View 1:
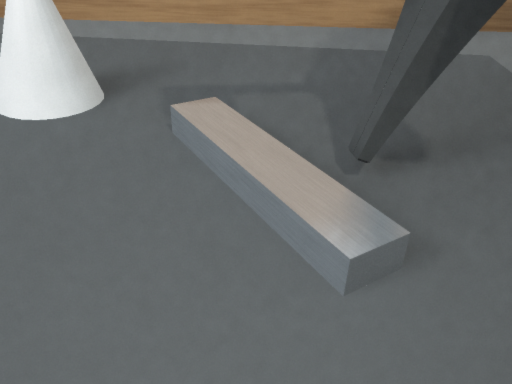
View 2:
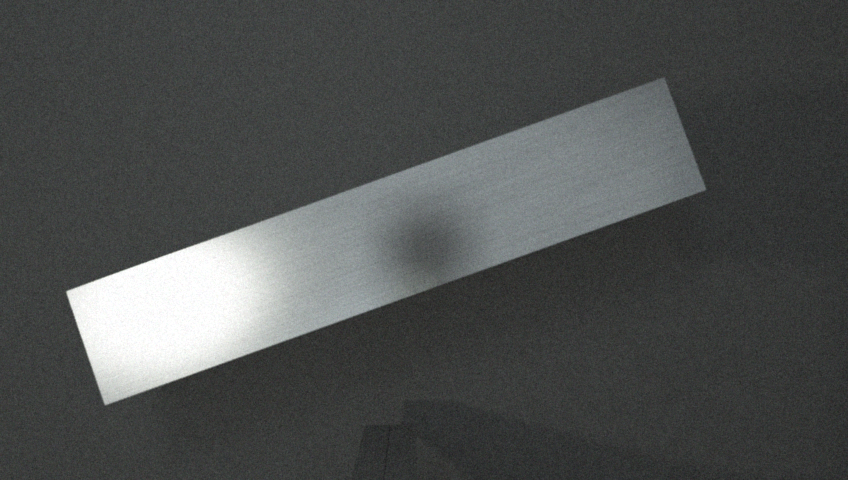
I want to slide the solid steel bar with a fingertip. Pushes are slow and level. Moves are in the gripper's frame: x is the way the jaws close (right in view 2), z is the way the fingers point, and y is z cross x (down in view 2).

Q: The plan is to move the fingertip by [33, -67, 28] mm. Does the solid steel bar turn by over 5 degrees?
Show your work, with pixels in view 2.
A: The push goes from [390, 432] to [513, 154].
In view 2, it goes mostly up.
The center of mass is at [388, 241].
The push's line passes right of the center of mass.
Pushing up, right of the center of mass, turns it counterclockwise.
Answer: Yes

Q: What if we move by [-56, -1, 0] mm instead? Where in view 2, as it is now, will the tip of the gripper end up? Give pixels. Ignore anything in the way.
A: [179, 431]

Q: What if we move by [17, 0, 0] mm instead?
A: [454, 432]
